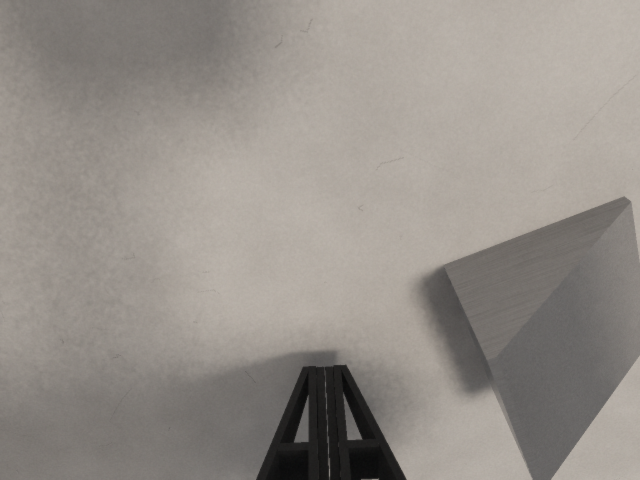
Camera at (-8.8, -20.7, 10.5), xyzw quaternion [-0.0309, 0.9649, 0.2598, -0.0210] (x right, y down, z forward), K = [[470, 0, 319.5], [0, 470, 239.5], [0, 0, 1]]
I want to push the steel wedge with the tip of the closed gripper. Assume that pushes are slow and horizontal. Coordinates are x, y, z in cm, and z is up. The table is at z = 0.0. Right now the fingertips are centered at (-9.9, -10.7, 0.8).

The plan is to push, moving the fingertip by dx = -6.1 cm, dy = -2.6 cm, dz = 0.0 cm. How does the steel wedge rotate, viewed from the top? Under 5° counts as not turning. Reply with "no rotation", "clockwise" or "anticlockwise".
clockwise

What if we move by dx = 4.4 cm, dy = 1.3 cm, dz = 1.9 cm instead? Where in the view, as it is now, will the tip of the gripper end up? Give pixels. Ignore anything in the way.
(154, 460)

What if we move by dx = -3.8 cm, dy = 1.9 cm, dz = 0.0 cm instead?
(443, 422)

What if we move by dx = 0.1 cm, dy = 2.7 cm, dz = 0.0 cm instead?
(316, 435)
